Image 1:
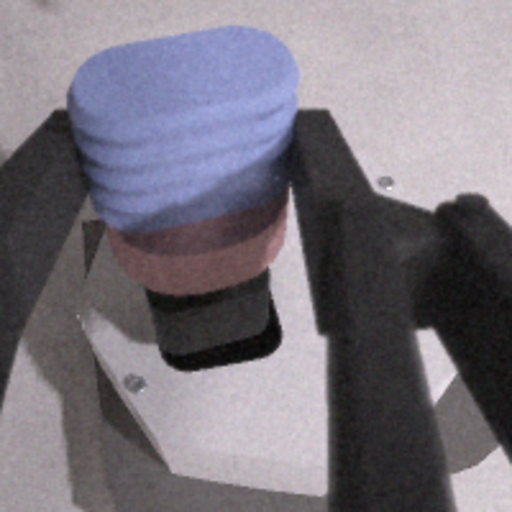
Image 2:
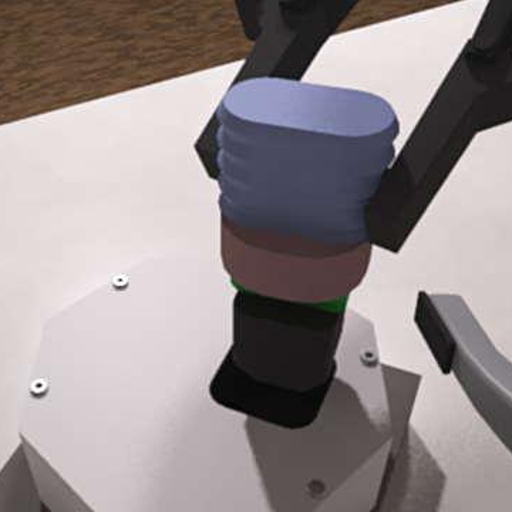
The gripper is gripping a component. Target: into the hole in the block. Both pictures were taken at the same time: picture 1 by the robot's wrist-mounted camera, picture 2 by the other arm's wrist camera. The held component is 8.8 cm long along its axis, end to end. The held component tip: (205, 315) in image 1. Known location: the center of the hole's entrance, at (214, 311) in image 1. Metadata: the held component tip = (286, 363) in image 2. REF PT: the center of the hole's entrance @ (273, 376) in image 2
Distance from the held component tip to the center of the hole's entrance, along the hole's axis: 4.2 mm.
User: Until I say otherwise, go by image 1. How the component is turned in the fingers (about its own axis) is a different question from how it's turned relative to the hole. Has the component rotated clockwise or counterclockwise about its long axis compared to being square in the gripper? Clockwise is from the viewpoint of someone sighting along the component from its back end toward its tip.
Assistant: counterclockwise
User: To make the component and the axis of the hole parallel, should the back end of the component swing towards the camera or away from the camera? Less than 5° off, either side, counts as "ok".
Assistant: ok
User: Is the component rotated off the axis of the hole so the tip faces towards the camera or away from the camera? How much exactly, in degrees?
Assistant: towards, 0.3°
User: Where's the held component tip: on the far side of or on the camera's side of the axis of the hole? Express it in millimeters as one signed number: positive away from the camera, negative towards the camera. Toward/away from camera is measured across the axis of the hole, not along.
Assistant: -3
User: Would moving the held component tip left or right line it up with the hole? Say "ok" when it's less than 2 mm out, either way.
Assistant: right
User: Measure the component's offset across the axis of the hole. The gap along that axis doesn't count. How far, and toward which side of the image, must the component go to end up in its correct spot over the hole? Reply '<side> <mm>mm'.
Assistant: right 3mm
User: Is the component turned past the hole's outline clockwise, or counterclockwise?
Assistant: counterclockwise
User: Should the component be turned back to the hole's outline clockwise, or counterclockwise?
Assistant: clockwise
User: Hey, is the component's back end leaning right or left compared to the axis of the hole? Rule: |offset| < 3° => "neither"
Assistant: neither
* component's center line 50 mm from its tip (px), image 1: (194, 205)
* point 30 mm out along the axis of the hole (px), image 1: (209, 255)
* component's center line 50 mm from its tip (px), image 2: (296, 236)
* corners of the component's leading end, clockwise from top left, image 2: (265, 335), (323, 348), (309, 393), (248, 378)
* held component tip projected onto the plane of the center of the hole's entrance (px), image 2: (285, 372)
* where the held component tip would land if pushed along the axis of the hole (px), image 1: (206, 322)
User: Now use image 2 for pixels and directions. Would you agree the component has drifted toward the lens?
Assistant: No
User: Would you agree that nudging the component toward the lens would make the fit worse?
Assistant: No
